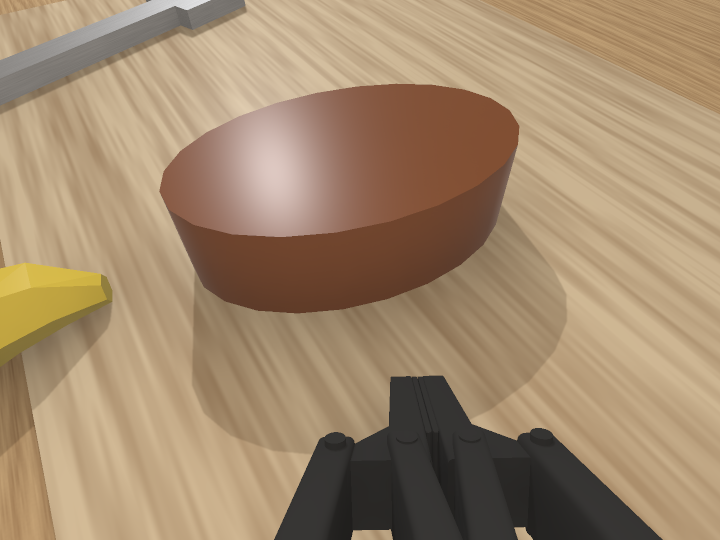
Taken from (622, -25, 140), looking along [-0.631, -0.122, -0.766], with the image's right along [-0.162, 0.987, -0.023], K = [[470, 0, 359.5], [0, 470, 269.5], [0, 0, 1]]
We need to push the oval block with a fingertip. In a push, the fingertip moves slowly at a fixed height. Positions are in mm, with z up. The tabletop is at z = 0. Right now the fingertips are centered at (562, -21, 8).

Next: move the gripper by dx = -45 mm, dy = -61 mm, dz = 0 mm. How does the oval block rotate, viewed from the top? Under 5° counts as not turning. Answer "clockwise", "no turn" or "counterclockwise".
clockwise

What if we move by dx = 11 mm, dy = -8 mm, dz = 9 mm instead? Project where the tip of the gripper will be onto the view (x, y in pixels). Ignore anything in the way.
(386, 423)
